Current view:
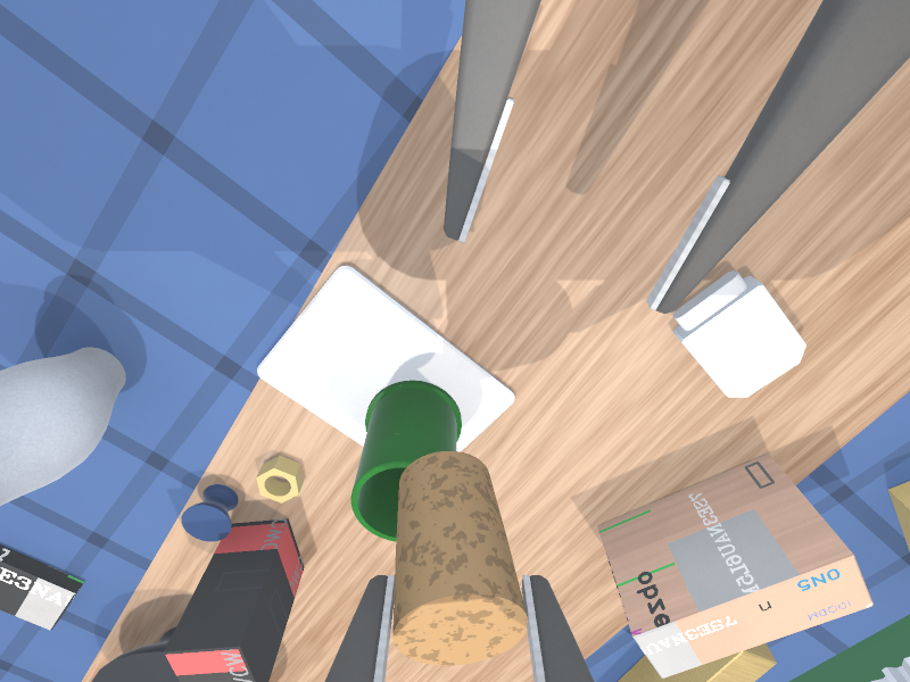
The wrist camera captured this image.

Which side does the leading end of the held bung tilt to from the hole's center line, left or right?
Left
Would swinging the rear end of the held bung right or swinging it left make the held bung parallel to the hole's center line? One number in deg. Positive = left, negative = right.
7
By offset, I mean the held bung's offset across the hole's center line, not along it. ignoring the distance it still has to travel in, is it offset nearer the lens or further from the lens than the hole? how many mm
nearer the lens, 17.8 mm
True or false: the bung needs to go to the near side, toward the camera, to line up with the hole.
False
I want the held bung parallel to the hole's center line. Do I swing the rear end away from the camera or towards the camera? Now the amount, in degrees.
Towards, 8°
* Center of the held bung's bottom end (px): (444, 483)
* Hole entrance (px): (403, 504)
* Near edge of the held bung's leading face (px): (449, 450)
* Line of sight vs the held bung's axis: 50°
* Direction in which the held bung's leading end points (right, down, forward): [-0.10, -0.57, 0.82]
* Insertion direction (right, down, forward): [0.00, -0.44, 0.90]
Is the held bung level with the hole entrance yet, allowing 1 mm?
No
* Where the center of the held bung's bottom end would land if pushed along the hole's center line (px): (445, 462)
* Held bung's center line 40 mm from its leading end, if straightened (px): (441, 603)
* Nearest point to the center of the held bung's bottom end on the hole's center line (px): (401, 526)
